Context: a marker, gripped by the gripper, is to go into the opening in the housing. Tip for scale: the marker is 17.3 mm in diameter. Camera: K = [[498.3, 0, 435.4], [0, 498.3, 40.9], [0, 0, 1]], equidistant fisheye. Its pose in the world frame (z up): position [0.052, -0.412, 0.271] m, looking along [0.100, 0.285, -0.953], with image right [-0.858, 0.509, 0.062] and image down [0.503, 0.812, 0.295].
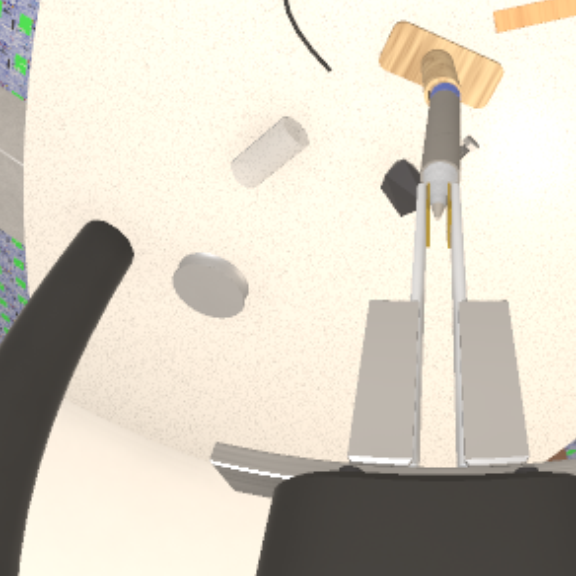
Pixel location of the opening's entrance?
[443, 94]
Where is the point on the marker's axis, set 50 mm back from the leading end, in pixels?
[442, 136]
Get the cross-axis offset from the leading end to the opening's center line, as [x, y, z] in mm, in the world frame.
[4.3, 7.9, 0.0]
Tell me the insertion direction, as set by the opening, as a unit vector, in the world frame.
[0.00, 0.00, -1.00]
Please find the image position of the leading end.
[445, 95]
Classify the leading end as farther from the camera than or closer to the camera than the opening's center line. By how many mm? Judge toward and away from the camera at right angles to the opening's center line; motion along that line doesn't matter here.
closer, 9 mm
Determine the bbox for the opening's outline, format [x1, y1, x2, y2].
[427, 80, 458, 108]
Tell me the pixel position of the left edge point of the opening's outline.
[428, 97]
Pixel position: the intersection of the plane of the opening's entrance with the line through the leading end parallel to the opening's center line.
[442, 81]
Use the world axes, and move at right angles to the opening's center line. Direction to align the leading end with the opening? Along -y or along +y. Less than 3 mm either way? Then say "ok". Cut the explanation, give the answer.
+y
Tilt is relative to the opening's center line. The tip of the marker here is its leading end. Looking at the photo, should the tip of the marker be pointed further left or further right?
It should be pointed further left.
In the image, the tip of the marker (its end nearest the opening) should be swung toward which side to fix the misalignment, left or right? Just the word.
left
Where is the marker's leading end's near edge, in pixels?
[443, 83]
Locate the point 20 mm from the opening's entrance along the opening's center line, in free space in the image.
[445, 108]
